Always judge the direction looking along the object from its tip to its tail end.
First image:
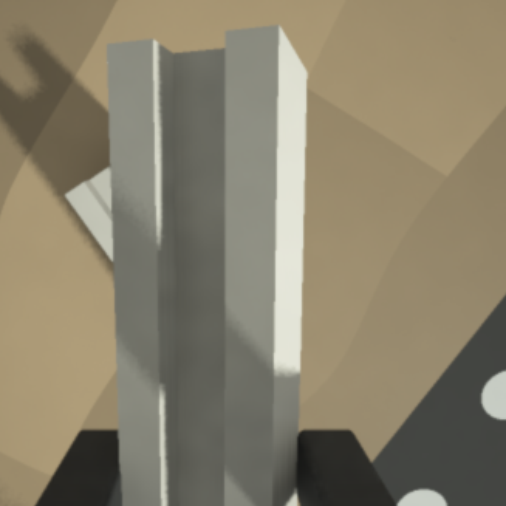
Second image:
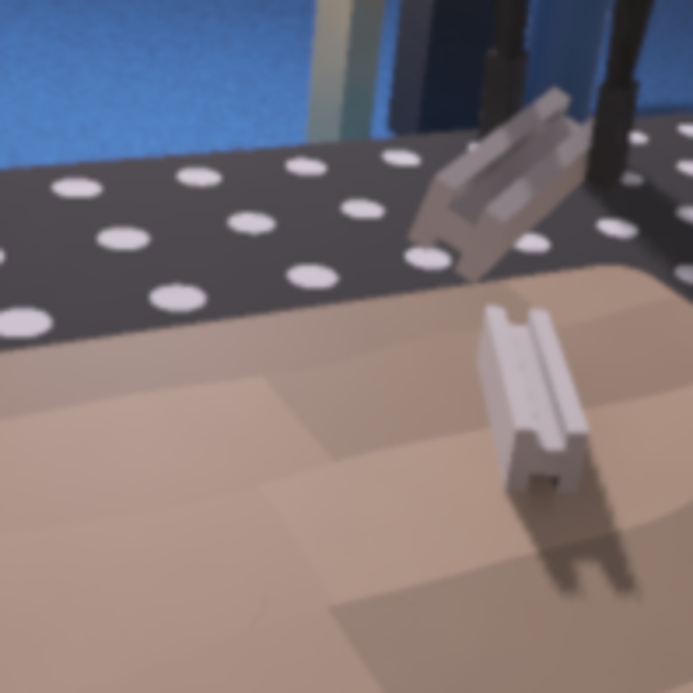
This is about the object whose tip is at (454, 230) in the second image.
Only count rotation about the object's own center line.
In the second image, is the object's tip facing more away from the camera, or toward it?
toward
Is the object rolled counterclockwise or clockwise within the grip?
clockwise
